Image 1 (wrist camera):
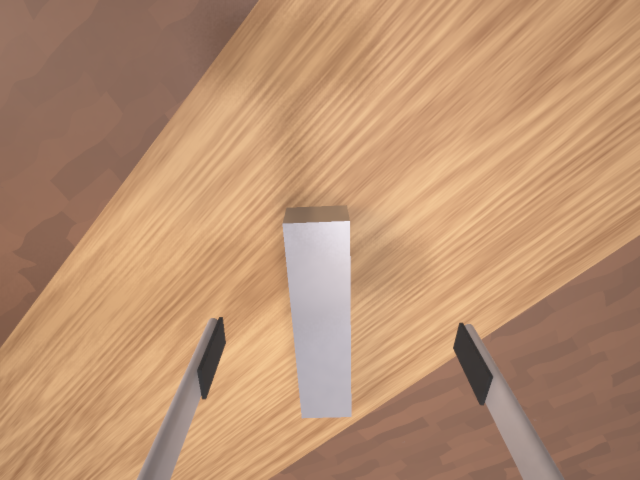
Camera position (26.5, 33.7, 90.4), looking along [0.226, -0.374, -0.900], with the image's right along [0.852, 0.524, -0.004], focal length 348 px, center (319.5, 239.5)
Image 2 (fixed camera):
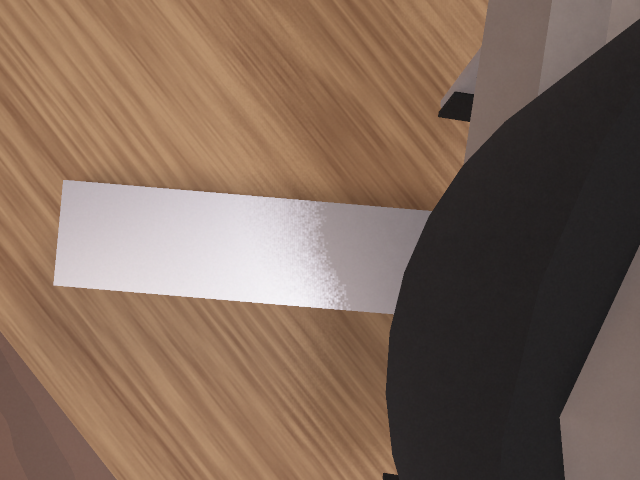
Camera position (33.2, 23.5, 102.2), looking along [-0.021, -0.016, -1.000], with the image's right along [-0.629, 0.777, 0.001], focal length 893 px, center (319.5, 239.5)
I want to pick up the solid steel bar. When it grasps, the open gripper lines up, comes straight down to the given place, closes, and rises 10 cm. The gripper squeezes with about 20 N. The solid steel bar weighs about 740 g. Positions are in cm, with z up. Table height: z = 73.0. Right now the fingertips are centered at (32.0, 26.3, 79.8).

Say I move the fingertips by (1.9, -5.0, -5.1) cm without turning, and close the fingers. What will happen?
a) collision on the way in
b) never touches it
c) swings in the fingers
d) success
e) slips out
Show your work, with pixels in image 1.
Open fingertips: (241, 341) and (394, 345)
Their height above the table: 1.6 cm
Way in: clear.
The fingers overlap it by 0.5 cm from their tips.
Width at the pads: 3.2 cm
Once gripped, the pads press on it head-on.
Weight: about 740 g
Center of mass: (322, 322), 1.1 cm horizontally from the middle of where it's gripped
The pads can hold that.
Answer: d

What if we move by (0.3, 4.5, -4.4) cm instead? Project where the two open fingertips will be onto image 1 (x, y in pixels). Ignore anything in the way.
(297, 202) and (494, 207)

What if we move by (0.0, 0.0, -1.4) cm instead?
(232, 308) and (444, 313)
